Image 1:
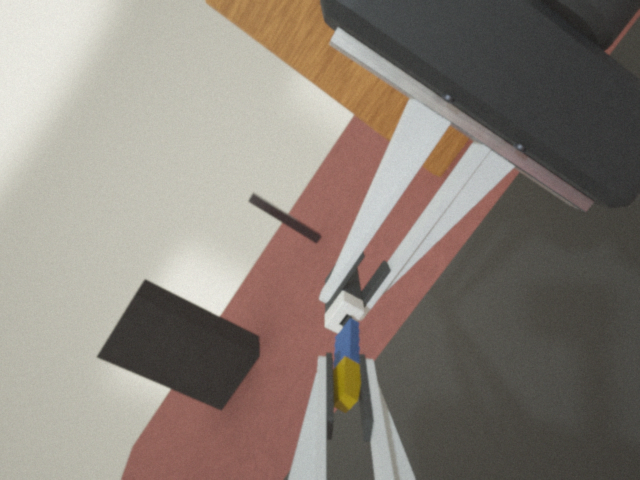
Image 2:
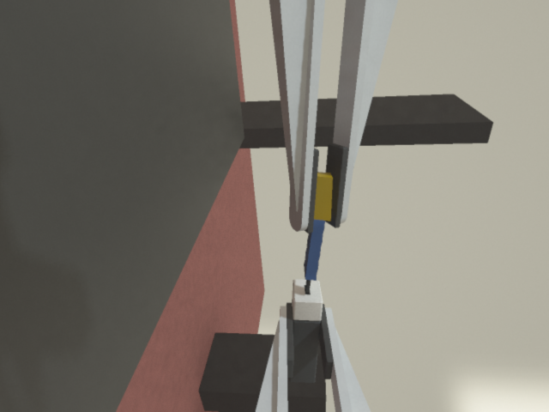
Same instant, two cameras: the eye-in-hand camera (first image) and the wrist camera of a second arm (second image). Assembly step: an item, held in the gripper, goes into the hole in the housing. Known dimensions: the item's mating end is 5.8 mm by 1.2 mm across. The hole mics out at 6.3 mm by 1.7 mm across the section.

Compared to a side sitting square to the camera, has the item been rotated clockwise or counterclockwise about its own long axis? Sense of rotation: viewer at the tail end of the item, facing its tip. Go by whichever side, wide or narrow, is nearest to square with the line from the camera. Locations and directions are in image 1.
Clockwise
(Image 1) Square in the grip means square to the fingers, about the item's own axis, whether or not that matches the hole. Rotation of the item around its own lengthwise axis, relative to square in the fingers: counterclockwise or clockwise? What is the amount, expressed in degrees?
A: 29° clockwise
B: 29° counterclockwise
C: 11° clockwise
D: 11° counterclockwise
A
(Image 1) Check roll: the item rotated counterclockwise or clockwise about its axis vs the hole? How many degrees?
1° clockwise
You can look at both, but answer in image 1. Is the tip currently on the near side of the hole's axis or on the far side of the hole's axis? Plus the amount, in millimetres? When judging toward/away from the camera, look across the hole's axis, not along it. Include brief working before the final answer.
Image 1: tip at x=347, y=319, hole at x=344, y=319
Image 2: tip at x=307, y=289, hole at x=307, y=289
Let g be the gap along the axis, d the offset away from image 1's camera, and s the offset to the right in image 1
s ≈ 1.3 mm
In image 1 it looks -0.2 mm out along the axis: 0.58 g + 0.81 d = -0.2
In image 2 it looks 0.2 mm out along the axis: 0.83 g + 0.41 d - 0.37 s = 0.2
Solving: g = 1.5 mm, d = -1.3 mm
=> 1.3 mm to the near side
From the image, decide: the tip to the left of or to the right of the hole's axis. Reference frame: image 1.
Right
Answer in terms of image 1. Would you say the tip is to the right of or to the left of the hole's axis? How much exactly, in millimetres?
1.3 mm right
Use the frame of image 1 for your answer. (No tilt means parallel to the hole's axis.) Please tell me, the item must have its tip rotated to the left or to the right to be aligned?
To the left.
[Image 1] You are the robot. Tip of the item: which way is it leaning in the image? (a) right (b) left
a
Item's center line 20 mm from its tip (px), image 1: x=346, y=348
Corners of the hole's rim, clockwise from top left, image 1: x=346, y=314, x=350, y=315, x=342, y=325, x=339, y=324
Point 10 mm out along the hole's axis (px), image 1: x=345, y=334
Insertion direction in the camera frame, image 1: [0.01, -0.41, 0.91]
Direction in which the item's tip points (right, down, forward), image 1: [0.08, -0.40, 0.91]
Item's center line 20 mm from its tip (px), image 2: x=313, y=244
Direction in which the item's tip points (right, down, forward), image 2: [-0.10, 0.94, 0.33]
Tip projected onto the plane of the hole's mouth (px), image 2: x=307, y=292
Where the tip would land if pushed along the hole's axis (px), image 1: x=347, y=317
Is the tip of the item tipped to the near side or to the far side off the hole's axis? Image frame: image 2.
Near side
